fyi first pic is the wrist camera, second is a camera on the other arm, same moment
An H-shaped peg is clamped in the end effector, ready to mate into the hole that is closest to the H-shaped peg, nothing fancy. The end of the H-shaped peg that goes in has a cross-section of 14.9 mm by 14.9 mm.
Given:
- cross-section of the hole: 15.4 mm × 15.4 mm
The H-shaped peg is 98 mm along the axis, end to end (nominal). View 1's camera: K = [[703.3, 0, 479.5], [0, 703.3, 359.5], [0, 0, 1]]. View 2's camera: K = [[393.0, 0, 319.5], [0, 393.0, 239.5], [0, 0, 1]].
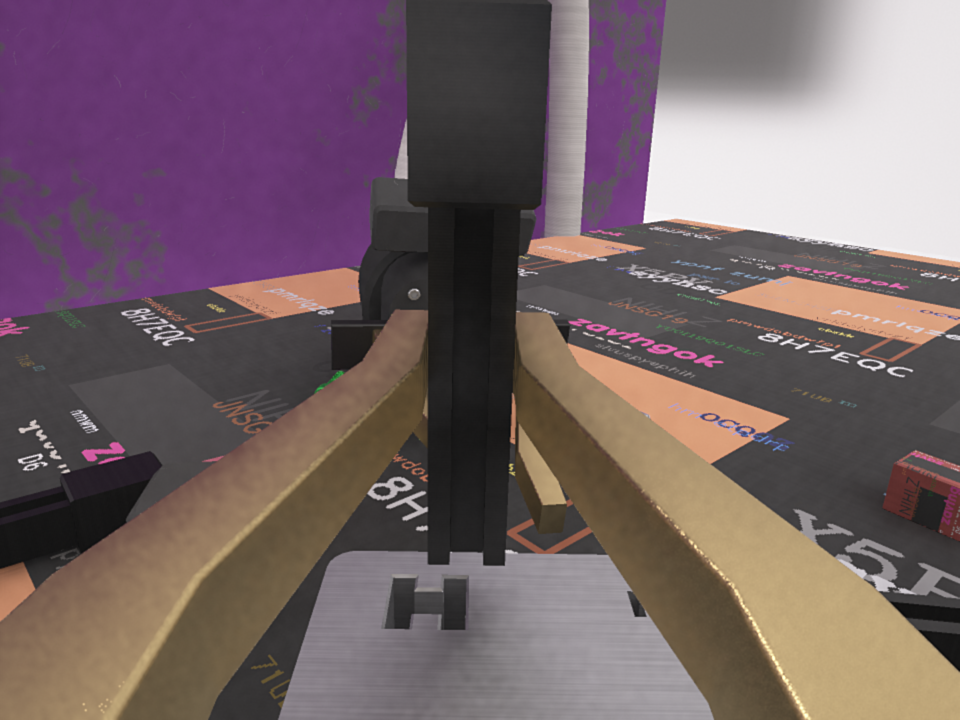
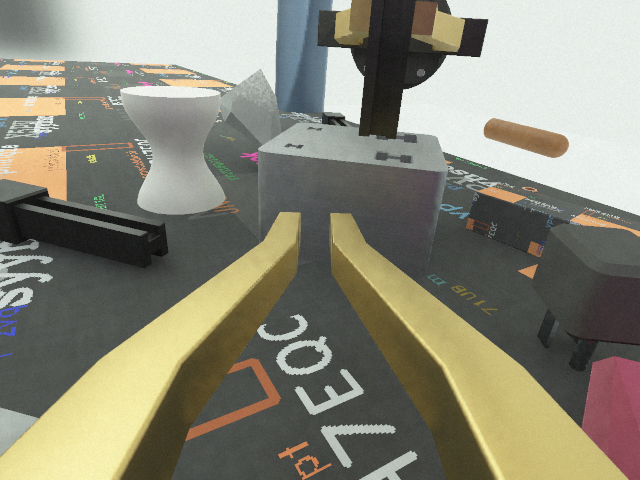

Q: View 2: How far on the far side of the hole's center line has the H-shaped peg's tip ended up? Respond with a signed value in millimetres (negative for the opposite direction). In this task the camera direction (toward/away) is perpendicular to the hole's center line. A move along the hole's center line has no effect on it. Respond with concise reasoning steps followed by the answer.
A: View 2: bottom at (378, 134), hole at (393, 156)
View 1: bottom at (466, 544), hole at (427, 600)
Let g be the gap along the axis, d the offset away from view 2's camera, and s the offset to the right in view 2
s ≈ -7.7 mm
In view 2 it looks 8.5 mm out along the axis: 0.97 g + 0.23 d + 0.01 s = 8.5
In view 1 it looks 10.5 mm out along the axis: 0.78 g - 0.63 d + 0.03 s = 10.5
Solving: g = 10.0 mm, d = -4.7 mm
So: -4.7

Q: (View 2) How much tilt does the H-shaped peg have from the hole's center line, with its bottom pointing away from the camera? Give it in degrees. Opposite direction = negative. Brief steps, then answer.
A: If it were straight, the H-shaped peg would be seen about 79° from end-on
It's seen about 78° from end-on
Its upper end leans 79 - 78 = 1° towards the camera, so its bottom points away from the camera
So: 1

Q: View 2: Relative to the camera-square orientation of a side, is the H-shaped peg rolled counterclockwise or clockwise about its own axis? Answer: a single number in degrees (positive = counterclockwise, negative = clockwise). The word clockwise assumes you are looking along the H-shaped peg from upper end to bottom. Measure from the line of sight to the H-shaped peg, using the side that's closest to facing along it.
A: -3

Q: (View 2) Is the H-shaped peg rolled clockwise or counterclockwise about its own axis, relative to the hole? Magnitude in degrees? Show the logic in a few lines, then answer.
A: Across its bottom, its midline runs from (360, 132) to (396, 135)
Matched to the hole, that would run from (360, 132) to (396, 135)
So it's rolled about 0°
So: 0°

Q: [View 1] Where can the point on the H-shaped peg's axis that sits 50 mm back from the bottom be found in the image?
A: (472, 303)

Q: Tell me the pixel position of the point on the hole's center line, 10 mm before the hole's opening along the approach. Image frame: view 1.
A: (427, 558)

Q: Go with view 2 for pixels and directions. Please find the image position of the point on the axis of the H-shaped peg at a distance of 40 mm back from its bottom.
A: (391, 23)

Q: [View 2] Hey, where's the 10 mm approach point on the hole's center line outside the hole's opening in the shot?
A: (397, 133)

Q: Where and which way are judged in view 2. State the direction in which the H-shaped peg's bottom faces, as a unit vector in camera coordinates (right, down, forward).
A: [-0.06, 0.89, 0.46]

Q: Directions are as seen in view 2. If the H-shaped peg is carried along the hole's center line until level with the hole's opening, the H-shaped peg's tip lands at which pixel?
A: (375, 157)

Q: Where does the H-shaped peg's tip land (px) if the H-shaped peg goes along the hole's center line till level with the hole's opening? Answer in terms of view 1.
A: (465, 584)
